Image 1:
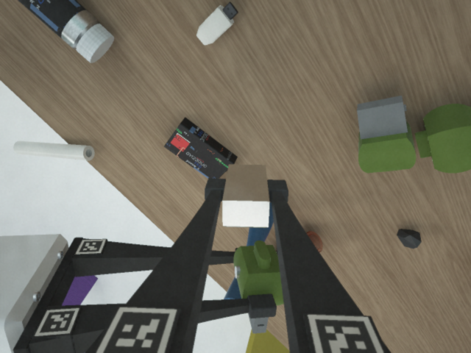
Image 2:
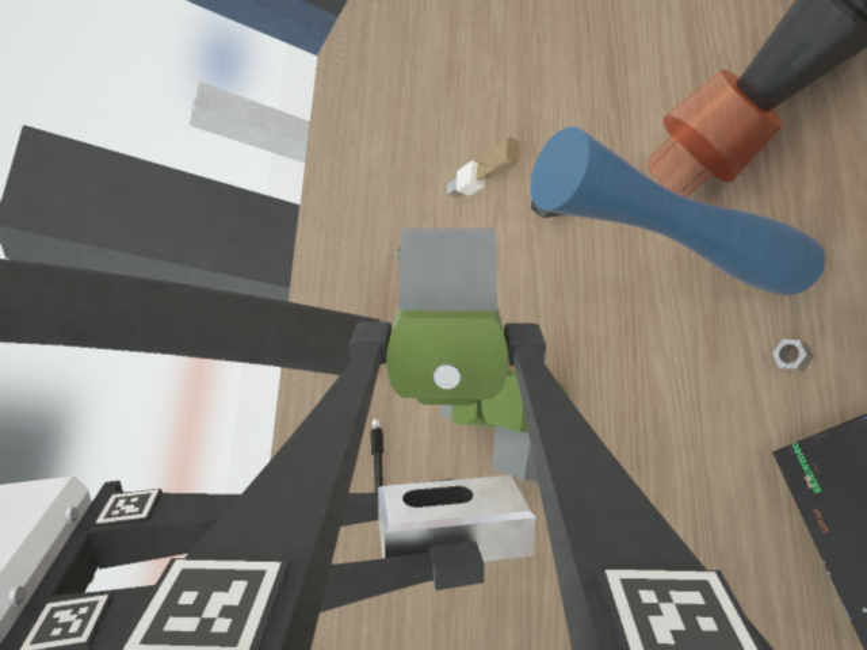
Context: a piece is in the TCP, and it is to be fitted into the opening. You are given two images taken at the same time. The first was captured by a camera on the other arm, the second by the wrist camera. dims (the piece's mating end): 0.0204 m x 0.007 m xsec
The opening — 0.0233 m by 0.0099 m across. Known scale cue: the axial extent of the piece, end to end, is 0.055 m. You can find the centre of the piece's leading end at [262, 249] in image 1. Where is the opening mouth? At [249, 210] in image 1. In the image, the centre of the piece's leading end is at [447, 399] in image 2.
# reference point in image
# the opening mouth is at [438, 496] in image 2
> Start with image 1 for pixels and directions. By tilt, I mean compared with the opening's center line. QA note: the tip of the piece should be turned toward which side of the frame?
Left
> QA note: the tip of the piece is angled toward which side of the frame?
Right
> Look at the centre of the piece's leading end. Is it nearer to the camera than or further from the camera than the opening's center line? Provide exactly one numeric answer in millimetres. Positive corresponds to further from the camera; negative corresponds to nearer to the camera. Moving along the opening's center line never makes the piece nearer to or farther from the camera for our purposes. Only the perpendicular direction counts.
4.3
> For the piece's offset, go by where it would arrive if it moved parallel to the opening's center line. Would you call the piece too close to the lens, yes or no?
No
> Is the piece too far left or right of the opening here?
right
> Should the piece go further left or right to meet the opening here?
left
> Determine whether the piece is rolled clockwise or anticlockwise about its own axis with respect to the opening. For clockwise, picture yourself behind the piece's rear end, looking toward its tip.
clockwise
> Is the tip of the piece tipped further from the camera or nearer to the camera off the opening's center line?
further
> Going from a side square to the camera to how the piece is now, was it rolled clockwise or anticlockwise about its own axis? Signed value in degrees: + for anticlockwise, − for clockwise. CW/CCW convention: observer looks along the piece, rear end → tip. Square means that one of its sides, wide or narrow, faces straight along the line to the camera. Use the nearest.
-17
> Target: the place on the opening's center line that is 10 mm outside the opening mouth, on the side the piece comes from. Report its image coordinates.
[248, 225]
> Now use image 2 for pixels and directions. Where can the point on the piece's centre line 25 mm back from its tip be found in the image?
[447, 327]
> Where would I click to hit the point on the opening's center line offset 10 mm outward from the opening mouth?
[438, 469]
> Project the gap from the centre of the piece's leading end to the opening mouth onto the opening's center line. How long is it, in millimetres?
29.7 mm
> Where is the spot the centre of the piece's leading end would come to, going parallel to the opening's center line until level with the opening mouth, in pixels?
[445, 479]
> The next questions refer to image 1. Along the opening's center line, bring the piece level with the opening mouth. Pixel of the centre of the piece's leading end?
[264, 207]
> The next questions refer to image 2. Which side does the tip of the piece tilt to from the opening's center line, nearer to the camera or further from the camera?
further
